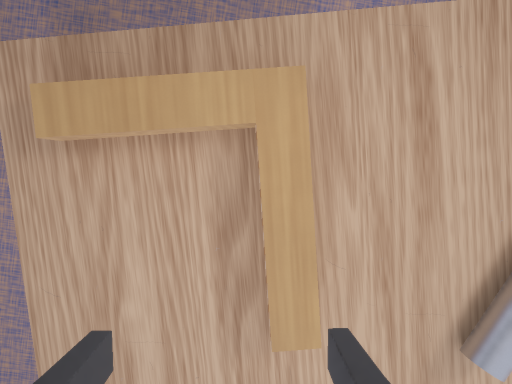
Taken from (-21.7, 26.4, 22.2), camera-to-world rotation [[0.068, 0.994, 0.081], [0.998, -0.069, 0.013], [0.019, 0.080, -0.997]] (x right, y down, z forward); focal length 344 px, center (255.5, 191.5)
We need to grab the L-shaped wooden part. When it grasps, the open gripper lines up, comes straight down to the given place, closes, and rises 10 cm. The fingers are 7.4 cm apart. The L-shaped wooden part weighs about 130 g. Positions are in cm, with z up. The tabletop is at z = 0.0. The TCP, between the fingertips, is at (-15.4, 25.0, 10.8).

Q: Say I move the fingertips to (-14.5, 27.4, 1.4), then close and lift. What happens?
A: It's held firmly, and lifts cleanly.

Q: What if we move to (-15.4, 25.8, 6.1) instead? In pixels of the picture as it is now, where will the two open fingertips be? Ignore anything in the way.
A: (169, 296) and (322, 295)

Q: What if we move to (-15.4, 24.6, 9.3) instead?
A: (118, 330) and (308, 328)
